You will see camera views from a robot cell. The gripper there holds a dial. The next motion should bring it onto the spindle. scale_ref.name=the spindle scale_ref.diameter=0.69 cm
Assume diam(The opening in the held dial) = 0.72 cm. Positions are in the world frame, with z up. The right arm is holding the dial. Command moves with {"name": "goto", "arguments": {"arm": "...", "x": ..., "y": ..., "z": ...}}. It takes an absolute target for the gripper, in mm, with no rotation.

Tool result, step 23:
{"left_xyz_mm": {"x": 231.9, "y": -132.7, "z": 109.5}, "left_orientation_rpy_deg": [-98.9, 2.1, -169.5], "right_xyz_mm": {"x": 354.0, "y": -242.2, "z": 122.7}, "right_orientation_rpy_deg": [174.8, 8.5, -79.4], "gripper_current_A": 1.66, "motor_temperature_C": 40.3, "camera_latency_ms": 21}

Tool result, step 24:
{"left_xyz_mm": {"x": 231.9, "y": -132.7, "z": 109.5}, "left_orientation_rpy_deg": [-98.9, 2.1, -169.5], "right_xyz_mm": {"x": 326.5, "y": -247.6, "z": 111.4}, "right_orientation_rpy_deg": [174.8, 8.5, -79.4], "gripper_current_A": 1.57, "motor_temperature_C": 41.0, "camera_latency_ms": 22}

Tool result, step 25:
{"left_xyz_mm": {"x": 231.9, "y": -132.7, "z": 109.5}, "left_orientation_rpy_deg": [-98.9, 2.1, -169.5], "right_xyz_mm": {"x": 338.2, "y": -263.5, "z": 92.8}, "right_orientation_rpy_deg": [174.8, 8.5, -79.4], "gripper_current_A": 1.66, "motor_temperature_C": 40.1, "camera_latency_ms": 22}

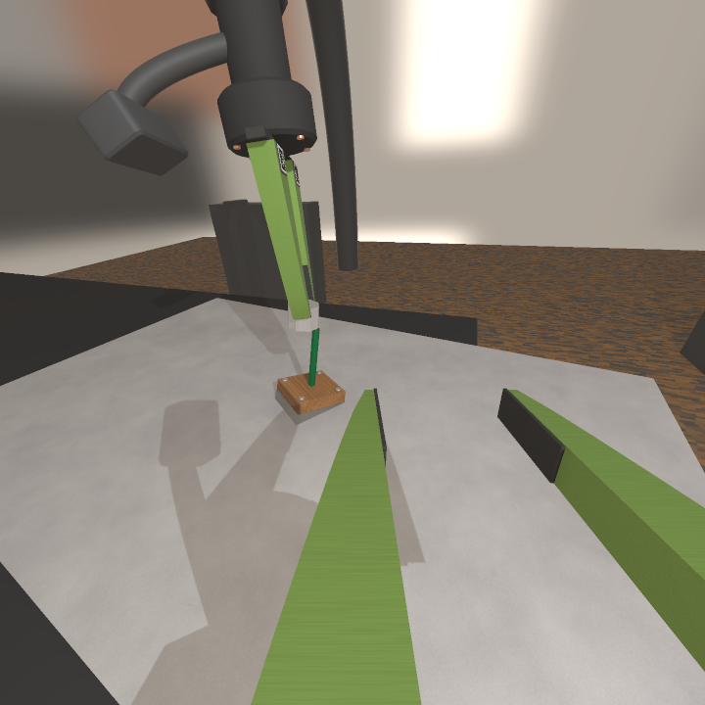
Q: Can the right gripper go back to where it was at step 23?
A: {"name": "goto", "arguments": {"arm": "right", "x": 354.0, "y": -242.2, "z": 122.7}}
